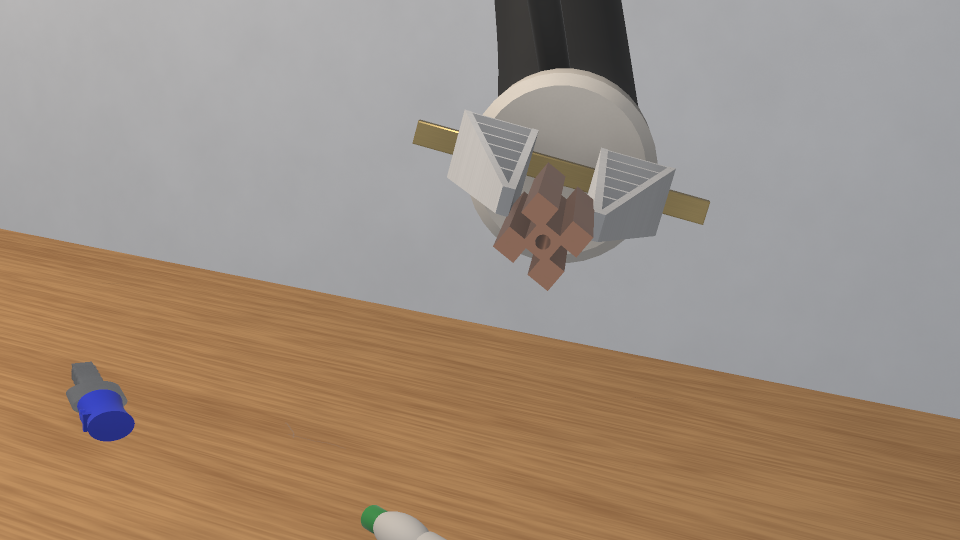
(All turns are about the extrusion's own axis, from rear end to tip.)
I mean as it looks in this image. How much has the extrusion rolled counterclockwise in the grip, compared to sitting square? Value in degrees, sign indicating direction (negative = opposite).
-24
